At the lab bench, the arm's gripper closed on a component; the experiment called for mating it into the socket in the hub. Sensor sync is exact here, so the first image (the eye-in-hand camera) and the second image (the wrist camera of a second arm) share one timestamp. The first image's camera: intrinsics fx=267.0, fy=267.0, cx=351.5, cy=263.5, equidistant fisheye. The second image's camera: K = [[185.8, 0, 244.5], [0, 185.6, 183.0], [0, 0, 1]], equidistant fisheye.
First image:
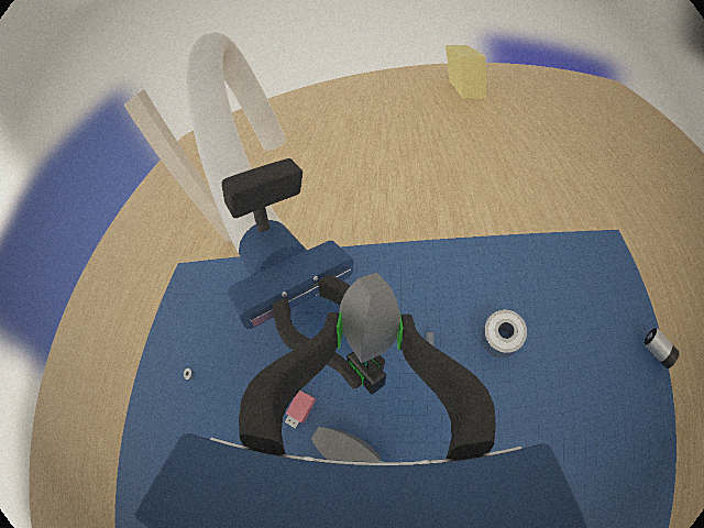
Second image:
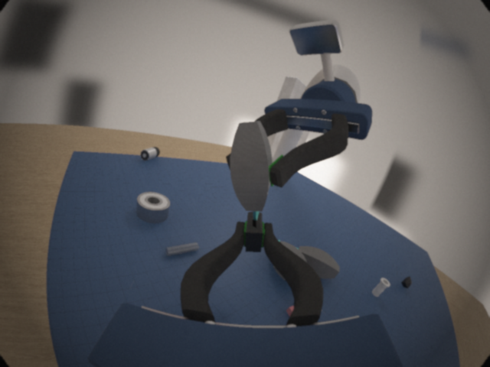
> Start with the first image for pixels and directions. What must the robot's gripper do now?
Swing the component's tail end 4° to the left and 4° nearer to the camera, pivoting on its tip. Roll it 9° anticlockwise, as seen from its tail end. Move the component 1.7 mm further from the camera. Then slide it straight in.

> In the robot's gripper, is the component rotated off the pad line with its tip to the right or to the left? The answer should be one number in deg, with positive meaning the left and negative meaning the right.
4
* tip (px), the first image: [363, 359]
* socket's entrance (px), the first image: [363, 360]
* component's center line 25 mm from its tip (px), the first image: [366, 339]
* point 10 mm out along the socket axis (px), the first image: [363, 353]
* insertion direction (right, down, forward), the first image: [0.02, 0.76, 0.65]
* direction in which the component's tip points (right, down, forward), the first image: [-0.05, 0.80, 0.60]
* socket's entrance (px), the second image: [254, 222]
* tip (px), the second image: [256, 216]
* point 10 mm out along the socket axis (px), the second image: [254, 212]
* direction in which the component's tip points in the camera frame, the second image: [0.08, 0.93, 0.35]
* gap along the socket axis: 5.1 mm
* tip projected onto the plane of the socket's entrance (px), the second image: [255, 221]
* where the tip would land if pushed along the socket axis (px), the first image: [363, 362]
